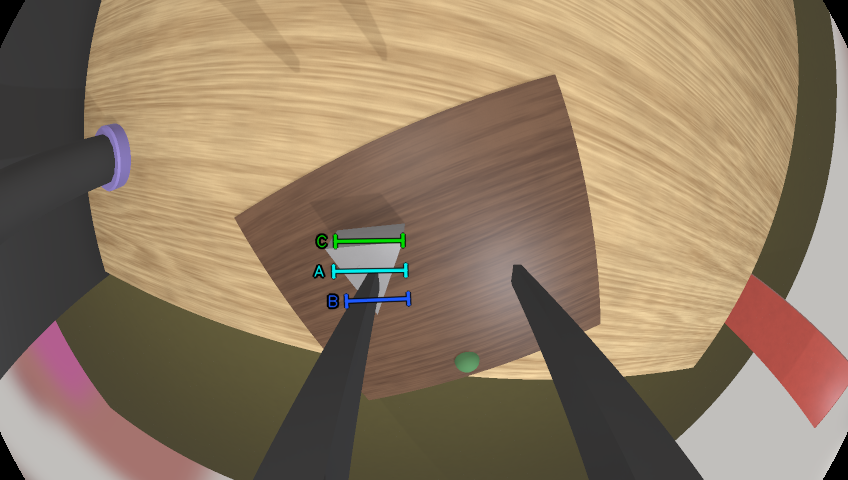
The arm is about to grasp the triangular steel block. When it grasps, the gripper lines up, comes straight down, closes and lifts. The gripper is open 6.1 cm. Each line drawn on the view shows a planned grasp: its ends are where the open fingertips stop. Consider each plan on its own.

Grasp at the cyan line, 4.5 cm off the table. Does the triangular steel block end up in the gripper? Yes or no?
No

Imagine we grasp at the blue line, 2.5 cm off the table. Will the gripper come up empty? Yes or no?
Yes
